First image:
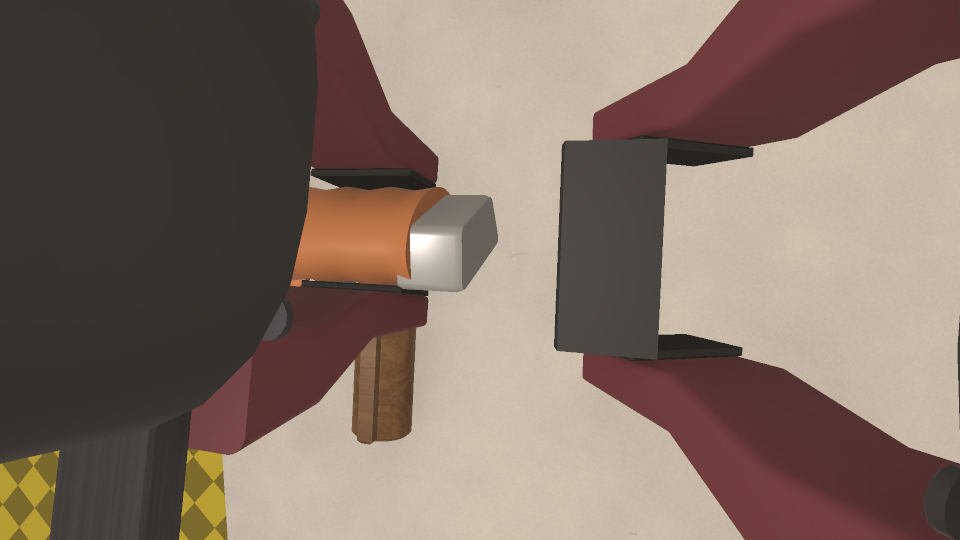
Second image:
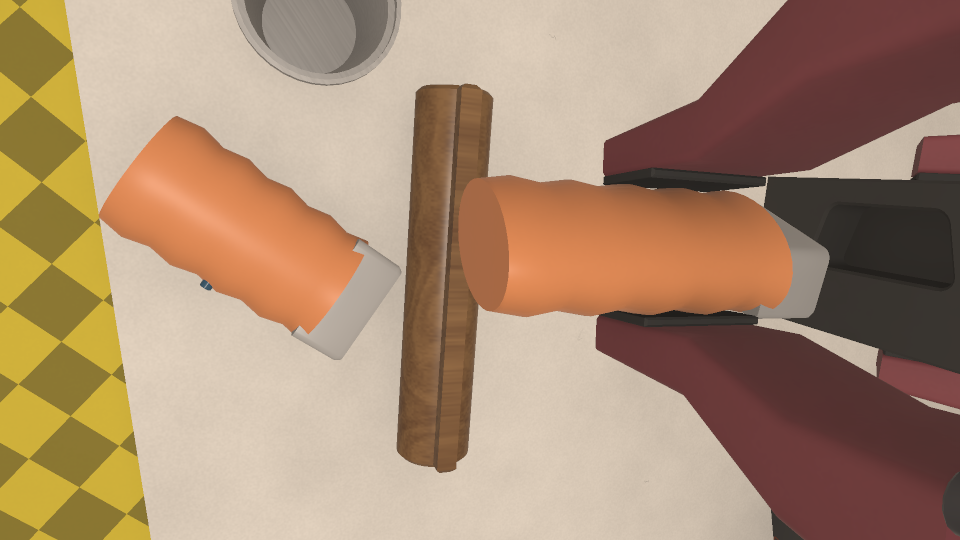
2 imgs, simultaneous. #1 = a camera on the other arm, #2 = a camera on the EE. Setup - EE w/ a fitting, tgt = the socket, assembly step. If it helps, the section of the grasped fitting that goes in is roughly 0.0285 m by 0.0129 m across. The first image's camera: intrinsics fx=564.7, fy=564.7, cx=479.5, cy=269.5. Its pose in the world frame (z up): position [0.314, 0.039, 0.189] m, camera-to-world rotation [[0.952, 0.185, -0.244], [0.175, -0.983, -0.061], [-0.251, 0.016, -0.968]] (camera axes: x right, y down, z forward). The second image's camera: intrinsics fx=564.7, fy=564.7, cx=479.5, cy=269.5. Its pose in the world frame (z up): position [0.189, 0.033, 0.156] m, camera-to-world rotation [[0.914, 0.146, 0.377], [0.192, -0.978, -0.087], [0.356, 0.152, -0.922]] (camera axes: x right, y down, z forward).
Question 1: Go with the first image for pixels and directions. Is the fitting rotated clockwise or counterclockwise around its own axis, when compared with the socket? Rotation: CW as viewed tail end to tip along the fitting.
clockwise

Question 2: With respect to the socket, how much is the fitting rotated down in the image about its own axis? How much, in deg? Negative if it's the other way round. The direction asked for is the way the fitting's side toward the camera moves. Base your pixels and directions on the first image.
22
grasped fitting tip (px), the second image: x=774, y=251
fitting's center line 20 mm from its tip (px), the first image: x=394, y=235

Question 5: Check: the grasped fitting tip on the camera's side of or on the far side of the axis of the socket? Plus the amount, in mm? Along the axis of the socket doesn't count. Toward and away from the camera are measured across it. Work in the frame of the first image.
4.7 mm to the far side

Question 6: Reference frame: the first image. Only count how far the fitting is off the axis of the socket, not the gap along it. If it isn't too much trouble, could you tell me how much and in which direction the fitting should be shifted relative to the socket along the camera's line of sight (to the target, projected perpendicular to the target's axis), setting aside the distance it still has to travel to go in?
4.7 mm toward the camera
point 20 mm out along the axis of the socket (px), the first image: x=476, y=222
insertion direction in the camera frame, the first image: [0.96, 0.05, -0.29]

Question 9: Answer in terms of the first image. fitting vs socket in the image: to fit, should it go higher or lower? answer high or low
high

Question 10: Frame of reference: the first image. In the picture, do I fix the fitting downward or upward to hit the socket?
Fix it upward in the picture.
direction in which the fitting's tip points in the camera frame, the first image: [0.96, 0.05, -0.29]
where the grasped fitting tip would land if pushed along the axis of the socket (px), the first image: x=577, y=241
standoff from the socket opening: 20.6 mm
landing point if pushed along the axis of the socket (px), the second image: x=851, y=253
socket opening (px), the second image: x=876, y=241
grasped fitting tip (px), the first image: x=480, y=238
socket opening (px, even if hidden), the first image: x=575, y=224
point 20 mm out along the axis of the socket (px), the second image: x=799, y=238
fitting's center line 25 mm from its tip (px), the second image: x=668, y=248

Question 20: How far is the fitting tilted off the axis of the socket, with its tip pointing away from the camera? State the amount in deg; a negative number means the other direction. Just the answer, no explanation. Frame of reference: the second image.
0
